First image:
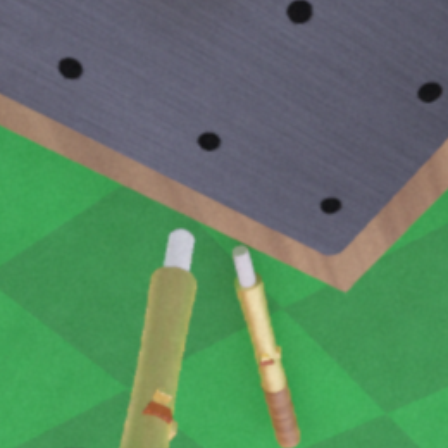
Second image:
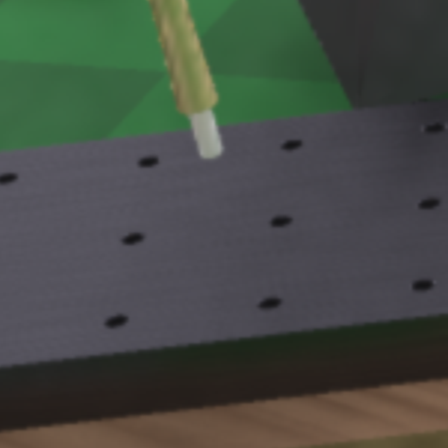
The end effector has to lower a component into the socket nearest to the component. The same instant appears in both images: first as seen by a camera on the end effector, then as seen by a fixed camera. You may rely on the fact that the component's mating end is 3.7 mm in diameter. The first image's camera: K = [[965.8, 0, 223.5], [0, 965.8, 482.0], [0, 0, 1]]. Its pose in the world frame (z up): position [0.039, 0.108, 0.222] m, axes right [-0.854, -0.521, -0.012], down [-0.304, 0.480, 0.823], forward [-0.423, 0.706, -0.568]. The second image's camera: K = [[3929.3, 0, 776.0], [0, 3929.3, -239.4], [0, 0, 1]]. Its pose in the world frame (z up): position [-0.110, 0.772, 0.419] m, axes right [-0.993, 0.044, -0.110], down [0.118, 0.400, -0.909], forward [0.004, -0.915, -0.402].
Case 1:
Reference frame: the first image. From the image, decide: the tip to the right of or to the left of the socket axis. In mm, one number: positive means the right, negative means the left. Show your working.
Tip at (181, 238), socket at (209, 142)
Gap along the axis ≈ 29.0 mm
Pushed straight in, it lands at (187, 122)
Its miss has a component of 21.9 px to the left
Scale that way ≈ 5.84 px/mm
Offset = 21.9 / 5.84 = 3.8 mm
Answer: -3.8
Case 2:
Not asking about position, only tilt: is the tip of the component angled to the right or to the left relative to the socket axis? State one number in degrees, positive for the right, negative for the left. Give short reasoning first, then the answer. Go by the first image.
Tip at (181, 238)
30 mm back along its center line: (154, 388)
If it were straight, that would be at (173, 389)
The difference has a component of 18.8 px to the left
At about 7.43 px/mm, that's 18.8 / 7.43 = 2.5 mm
Its rear end leans asin(2.5 / 30) = 5° that way, so its tip points to the right
Answer: 5
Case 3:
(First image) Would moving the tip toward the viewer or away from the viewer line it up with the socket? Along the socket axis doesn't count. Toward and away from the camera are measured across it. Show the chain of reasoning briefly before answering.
The first image: tip at (181, 238), socket at (209, 142)
The second image: tip at (211, 152), socket at (269, 302)
Let g be the gap along the axis, d the offset away from the first image's camera, and s the offset to the right in the first image
s ≈ -3.7 mm
In the first image it looks 14.0 mm out along the axis: 0.59 g + 0.81 d + 0.01 s = 14.0
In the second image it looks 26.2 mm out along the axis: 0.86 g - 0.48 d + 0.16 s = 26.2
Solving: g = 29.0 mm, d = -3.8 mm
Answer: away
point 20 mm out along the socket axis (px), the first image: (206, 219)
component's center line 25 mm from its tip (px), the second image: (174, 24)
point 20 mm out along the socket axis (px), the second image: (250, 200)
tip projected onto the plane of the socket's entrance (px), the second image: (240, 301)
